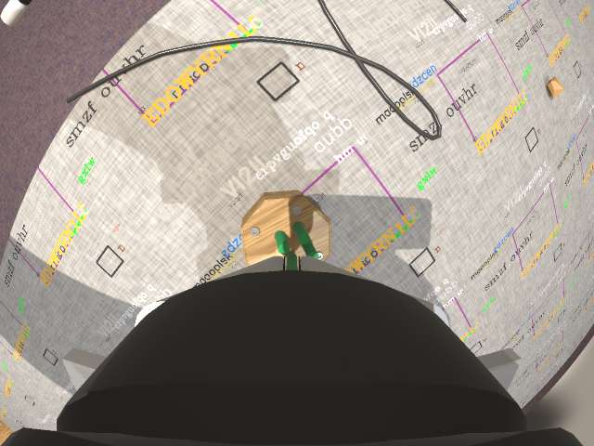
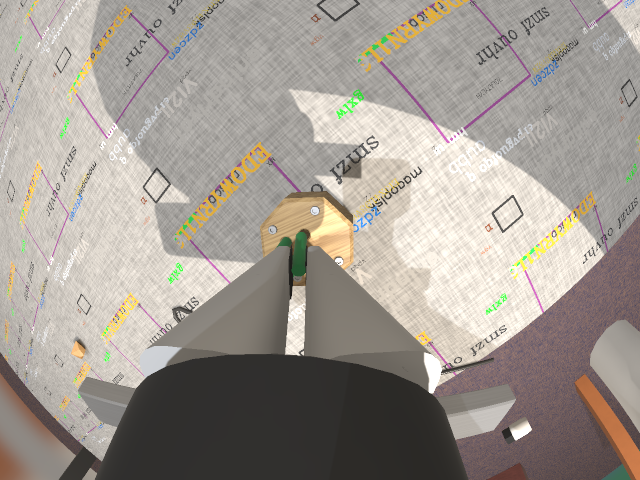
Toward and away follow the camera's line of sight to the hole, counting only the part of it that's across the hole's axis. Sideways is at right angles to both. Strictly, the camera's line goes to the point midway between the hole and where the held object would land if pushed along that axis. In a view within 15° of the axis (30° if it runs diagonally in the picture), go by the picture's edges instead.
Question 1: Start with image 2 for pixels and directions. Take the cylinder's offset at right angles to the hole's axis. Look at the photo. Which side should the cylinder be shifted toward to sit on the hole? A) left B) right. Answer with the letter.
B

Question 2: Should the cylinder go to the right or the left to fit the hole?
It should go to the right.

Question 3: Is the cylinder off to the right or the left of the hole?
It's off to the left.

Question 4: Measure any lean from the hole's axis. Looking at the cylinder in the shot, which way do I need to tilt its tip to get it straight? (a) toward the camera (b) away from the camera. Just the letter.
b

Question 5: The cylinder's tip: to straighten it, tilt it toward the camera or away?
Away, by 3°.

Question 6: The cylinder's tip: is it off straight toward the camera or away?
Toward, by 3°.

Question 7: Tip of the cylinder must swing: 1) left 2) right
2
